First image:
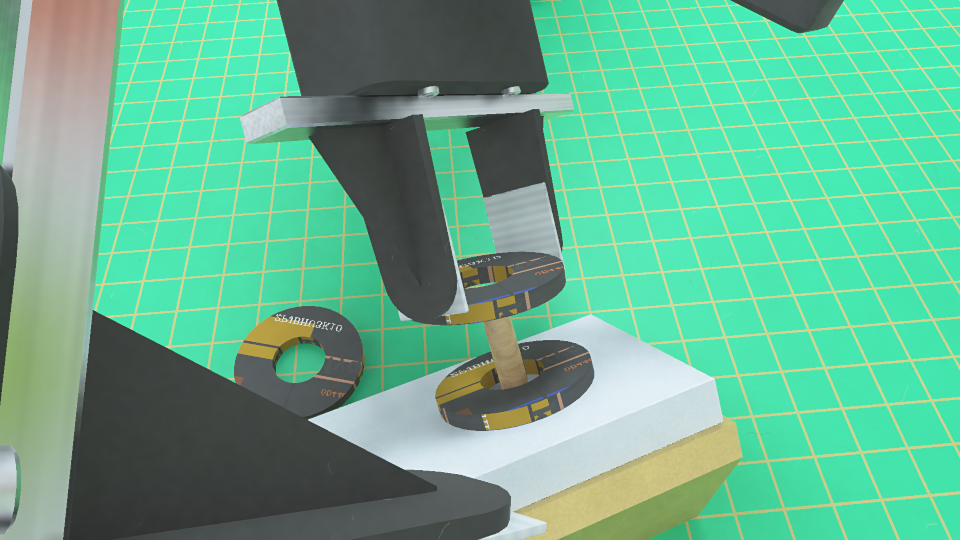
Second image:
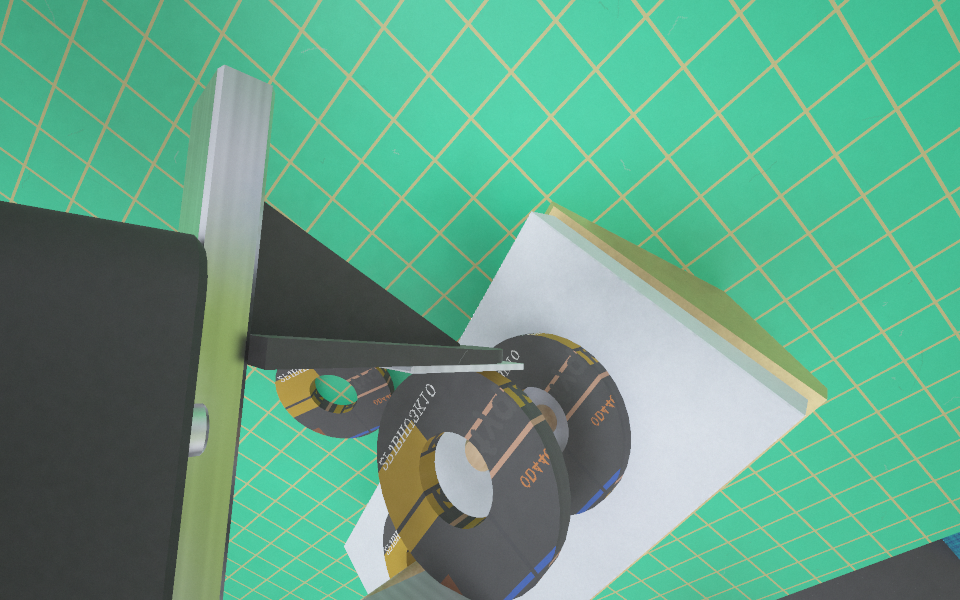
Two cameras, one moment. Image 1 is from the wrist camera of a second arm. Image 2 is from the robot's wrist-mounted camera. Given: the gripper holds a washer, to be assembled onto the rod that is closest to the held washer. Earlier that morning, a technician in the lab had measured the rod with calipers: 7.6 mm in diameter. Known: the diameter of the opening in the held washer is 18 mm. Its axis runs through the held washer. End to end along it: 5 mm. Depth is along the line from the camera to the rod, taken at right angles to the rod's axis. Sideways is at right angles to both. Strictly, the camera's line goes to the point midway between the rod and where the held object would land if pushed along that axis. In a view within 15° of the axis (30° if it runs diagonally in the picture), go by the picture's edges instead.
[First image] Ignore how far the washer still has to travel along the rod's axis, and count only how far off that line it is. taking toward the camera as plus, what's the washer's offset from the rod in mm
+2.0 mm
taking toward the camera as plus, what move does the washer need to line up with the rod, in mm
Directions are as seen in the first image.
-2.0 mm
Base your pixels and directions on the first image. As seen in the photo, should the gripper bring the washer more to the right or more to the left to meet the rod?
It should bring it more to the right.
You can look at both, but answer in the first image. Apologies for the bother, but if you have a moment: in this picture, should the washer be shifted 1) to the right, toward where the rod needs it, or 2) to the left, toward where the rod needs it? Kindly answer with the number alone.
1
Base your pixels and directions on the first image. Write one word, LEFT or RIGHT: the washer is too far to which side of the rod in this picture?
LEFT
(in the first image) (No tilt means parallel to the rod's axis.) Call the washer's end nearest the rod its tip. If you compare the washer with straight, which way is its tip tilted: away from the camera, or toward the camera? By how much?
Away from the camera, 2 degrees
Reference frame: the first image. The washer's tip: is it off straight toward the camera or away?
Away, by 2°.
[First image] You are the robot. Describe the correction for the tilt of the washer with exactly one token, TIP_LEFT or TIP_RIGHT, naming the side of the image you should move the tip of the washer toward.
TIP_RIGHT
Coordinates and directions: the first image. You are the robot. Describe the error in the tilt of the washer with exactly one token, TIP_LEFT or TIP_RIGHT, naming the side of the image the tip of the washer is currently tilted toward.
TIP_LEFT
